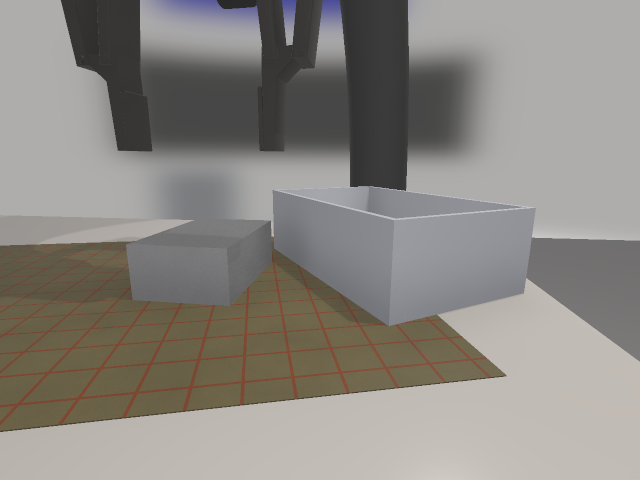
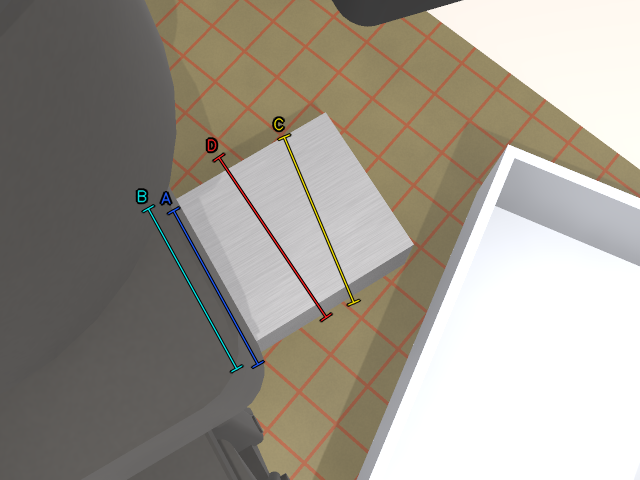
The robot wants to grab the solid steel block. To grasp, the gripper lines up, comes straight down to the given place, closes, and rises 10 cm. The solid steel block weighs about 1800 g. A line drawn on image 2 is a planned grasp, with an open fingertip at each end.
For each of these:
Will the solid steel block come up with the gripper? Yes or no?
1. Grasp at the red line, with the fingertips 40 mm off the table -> No
